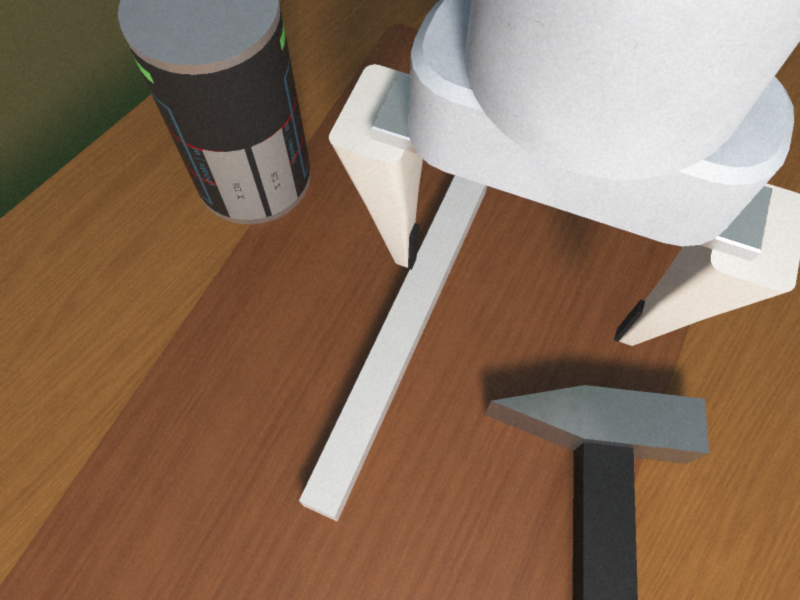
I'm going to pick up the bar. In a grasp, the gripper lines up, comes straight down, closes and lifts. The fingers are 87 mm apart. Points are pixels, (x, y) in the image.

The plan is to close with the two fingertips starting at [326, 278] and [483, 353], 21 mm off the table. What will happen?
The fingers miss it, and close on air.
